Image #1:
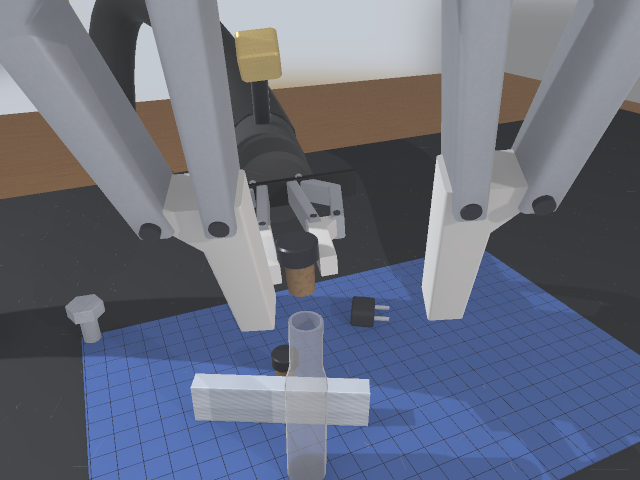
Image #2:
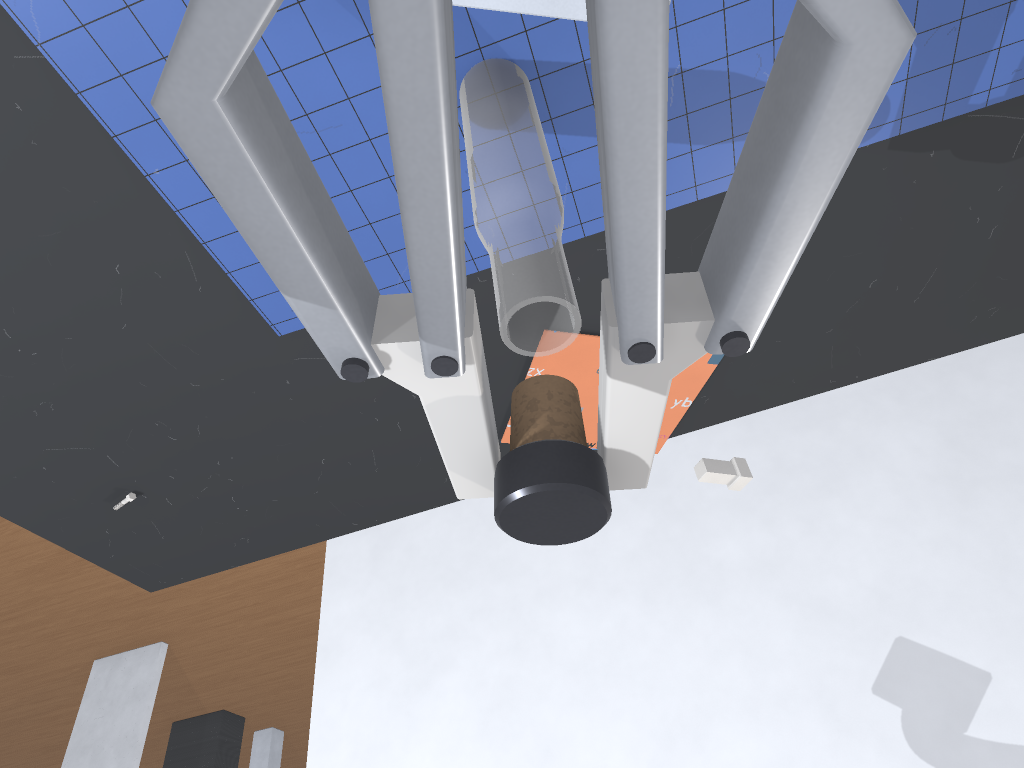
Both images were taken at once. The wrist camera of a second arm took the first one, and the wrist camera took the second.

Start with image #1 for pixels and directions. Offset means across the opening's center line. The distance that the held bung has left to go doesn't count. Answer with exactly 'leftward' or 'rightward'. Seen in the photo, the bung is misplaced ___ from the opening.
leftward

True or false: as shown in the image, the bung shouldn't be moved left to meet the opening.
True

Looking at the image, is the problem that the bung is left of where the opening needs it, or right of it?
It's left of it.

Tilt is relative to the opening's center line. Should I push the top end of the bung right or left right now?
Right

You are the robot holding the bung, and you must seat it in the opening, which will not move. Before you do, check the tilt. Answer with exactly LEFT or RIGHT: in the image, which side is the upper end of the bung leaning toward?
LEFT
